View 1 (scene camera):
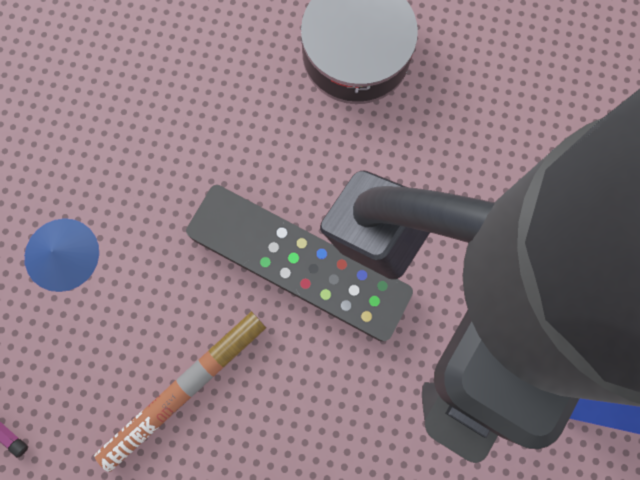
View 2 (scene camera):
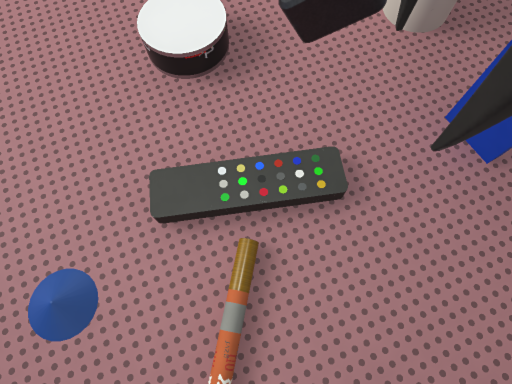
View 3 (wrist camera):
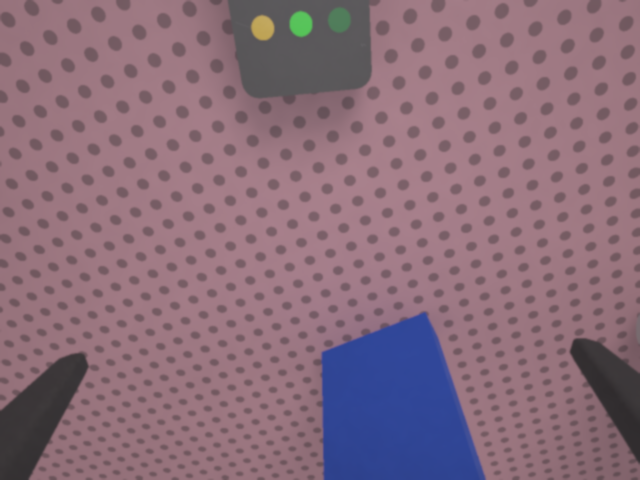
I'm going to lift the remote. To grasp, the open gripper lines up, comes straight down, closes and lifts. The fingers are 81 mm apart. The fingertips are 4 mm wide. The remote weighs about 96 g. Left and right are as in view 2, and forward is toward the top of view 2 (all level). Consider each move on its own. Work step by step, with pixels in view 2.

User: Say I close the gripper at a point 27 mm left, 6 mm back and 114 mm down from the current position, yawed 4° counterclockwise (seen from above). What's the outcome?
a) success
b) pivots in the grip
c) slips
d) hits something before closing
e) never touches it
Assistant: Open fingertips: (322, 134) and (343, 218)
Their height above the table: 4 mm
Way in: clear.
The fingers overlap it by 13 mm from their tips.
Width at the pads: 42 mm
Once gripped, the pads press on it head-on.
Weight: about 96 g
Center of mass: (247, 184), 75 mm horizontally from the middle of where it's gripped
The pads can hold that.
Answer: a

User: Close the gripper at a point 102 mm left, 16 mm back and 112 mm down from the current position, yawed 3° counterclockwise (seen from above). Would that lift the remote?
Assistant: Open fingertips: (241, 144) and (252, 230)
Their height above the table: 6 mm
Way in: clear.
The fingers overlap it by 12 mm from their tips.
Width at the pads: 42 mm
Once gripped, the pads press on it head-on.
Weight: about 96 g
Center of mass: (247, 184), 1 mm horizontally from the middle of where it's gripped
The pads can hold that.
Answer: Yes.

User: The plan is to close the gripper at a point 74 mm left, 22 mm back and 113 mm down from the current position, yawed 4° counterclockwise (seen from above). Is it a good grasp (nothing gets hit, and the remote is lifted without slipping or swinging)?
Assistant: Open fingertips: (271, 150) and (287, 238)
Their height above the table: 5 mm
Way in: clear.
The fingers overlap it by 12 mm from their tips.
Width at the pads: 43 mm
Once gripped, the pads press on it about 5° from head-on.
Weight: about 96 g
Center of mass: (247, 184), 26 mm horizontally from the middle of where it's gripped
The pads can hold that.
Answer: Yes.

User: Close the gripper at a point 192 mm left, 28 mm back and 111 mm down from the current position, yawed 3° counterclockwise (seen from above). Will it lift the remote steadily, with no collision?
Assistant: Open fingertips: (139, 156) and (140, 245)
Their height above the table: 8 mm
Way in: clear.
Between the pads: nothing. They close 9 mm to the side of it.
Answer: No.

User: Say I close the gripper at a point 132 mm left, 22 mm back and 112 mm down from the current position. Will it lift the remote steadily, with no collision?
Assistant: Open fingertips: (209, 149) and (212, 237)
Their height above the table: 6 mm
Way in: clear.
The fingers overlap it by 11 mm from their tips.
Width at the pads: 42 mm
Once gripped, the pads press on it head-on.
Weight: about 96 g
Center of mass: (247, 184), 32 mm horizontally from the middle of where it's gripped
The pads can hold that.
Answer: Yes

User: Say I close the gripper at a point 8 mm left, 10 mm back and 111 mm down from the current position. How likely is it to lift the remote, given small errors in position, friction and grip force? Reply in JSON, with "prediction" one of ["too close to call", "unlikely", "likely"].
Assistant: Open fingertips: (347, 136) and (364, 222)
Their height above the table: 7 mm
Way in: clear.
Between the pads: nothing. They close 9 mm to the side of it.
Answer: {"prediction": "unlikely"}

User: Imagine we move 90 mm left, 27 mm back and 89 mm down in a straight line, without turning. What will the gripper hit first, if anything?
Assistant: Path of the gripper's tip: (415, 84) to (259, 187)
Height above the table: 118 mm to 29 mm
Nothing is in the way.
Answer: Nothing

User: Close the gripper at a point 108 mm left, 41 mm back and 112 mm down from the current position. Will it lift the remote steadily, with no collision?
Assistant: Open fingertips: (235, 169) and (241, 261)
Their height above the table: 7 mm
Way in: a finger hits the remote at (236, 163).
Answer: No
